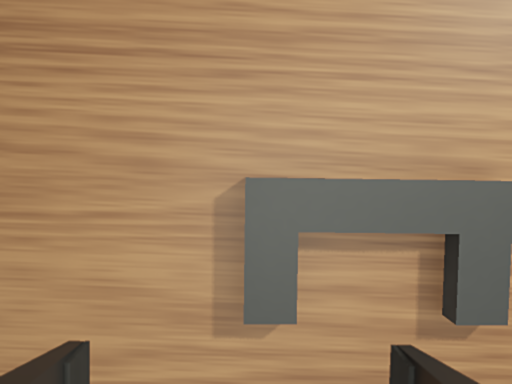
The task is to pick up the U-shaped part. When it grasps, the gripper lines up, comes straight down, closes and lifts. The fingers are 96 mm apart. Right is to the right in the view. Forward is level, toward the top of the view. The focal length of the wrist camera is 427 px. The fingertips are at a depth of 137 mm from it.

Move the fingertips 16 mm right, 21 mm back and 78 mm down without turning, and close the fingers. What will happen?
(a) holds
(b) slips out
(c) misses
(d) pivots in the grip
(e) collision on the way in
c
